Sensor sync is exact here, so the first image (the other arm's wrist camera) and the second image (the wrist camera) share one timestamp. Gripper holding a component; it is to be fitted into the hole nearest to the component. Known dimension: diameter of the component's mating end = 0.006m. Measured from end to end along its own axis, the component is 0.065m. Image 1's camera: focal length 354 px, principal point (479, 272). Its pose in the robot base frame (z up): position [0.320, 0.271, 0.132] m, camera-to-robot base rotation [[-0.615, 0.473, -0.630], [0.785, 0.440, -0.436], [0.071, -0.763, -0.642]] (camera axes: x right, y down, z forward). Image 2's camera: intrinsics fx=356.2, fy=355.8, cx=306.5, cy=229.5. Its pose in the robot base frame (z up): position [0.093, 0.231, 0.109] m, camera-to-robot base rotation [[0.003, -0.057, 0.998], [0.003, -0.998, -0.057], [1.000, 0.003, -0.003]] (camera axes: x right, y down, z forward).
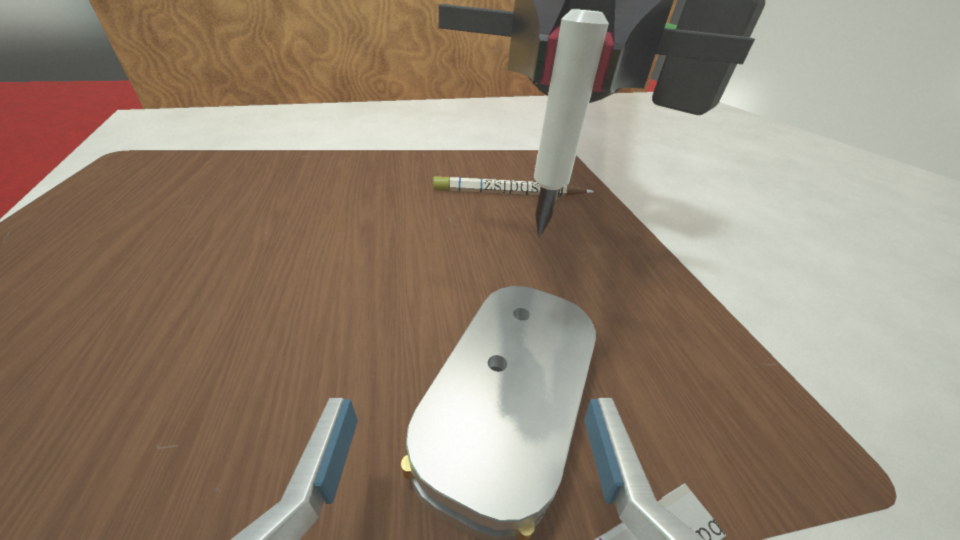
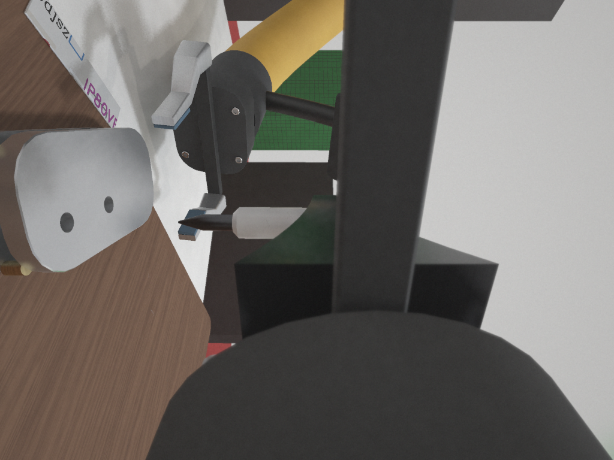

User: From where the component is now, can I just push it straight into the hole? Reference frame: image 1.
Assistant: Yes. It's lined up and straight, so push it straight in.
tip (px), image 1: (539, 236)
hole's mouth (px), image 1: (521, 314)
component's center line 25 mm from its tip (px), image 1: (553, 170)
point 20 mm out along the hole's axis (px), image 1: (529, 279)
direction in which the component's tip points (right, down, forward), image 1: [-0.07, 0.77, 0.63]
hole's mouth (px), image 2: (67, 222)
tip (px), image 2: (178, 222)
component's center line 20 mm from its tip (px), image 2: (233, 222)
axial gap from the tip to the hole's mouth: 40.3 mm
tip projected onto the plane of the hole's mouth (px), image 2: (66, 221)
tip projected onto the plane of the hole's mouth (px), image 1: (522, 314)
